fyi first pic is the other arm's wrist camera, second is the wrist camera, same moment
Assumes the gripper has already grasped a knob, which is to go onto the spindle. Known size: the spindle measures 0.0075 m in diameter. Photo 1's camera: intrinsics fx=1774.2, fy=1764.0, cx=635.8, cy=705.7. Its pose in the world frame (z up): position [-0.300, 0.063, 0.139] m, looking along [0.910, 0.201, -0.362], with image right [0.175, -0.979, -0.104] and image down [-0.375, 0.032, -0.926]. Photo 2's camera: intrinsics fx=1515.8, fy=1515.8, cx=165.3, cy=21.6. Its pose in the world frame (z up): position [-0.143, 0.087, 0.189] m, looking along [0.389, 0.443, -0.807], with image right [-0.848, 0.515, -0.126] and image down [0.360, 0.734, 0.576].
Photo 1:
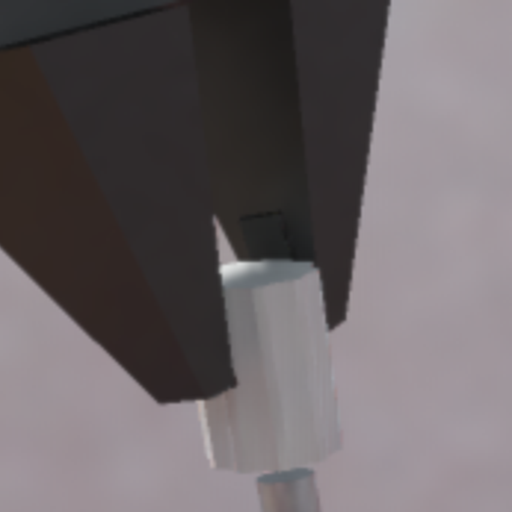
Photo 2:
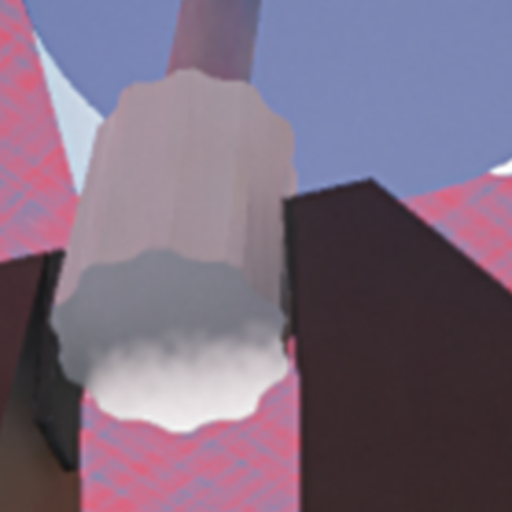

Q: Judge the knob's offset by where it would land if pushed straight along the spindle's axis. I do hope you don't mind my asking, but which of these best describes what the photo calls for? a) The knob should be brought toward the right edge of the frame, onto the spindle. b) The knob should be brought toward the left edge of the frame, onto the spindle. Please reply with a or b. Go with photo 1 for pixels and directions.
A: a

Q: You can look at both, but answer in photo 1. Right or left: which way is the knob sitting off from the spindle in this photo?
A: left

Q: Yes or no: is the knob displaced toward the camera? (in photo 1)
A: No

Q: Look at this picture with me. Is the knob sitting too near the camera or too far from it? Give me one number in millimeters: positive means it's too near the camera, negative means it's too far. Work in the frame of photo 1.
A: -1.1 mm

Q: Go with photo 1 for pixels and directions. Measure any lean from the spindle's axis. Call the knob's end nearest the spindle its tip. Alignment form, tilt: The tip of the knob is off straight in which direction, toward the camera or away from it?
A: The tip is off straight by 5° away from the camera.

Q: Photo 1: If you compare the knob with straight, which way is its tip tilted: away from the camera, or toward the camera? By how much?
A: Away from the camera, 5 degrees

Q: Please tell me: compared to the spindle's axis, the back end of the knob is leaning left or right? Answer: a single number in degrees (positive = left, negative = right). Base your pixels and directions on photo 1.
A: -1

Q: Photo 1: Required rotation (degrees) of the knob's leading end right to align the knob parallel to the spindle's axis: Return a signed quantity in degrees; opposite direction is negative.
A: 1
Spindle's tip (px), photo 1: (285, 475)
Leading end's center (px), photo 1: (275, 452)
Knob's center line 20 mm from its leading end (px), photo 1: (250, 295)
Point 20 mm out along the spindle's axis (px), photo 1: (256, 317)
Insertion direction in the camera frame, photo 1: [0.10, 0.93, 0.36]
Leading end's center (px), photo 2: (195, 155)
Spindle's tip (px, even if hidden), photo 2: (201, 121)
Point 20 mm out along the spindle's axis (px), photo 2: (171, 292)
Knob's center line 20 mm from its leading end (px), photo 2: (172, 318)
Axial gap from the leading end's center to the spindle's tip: 2.9 mm
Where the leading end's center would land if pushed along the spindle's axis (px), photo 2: (199, 133)
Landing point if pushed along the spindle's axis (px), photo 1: (279, 474)

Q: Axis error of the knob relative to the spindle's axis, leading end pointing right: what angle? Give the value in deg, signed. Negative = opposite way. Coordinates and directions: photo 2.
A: -1
